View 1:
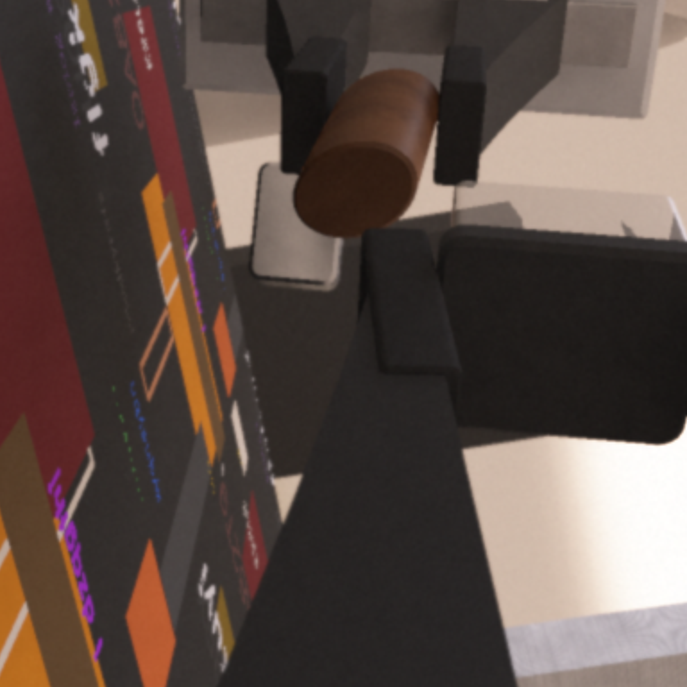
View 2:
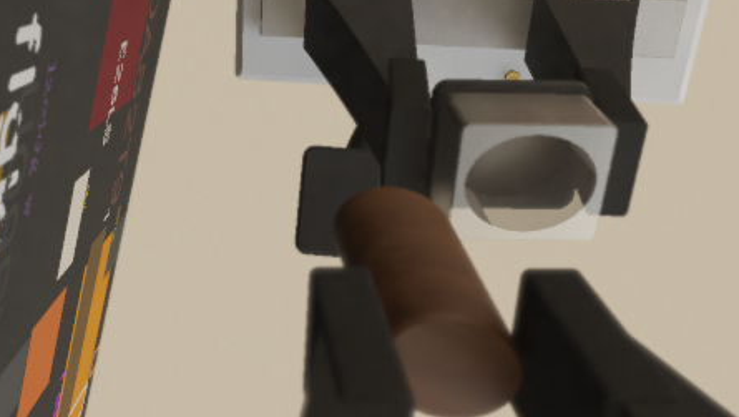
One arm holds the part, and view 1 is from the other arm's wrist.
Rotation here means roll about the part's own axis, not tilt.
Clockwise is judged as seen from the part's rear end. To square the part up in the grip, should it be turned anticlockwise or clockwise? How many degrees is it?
30° anticlockwise
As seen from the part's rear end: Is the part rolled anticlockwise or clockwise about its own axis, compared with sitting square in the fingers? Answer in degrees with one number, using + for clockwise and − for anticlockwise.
+30
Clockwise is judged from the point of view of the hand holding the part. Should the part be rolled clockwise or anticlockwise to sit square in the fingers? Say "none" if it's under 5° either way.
Anticlockwise
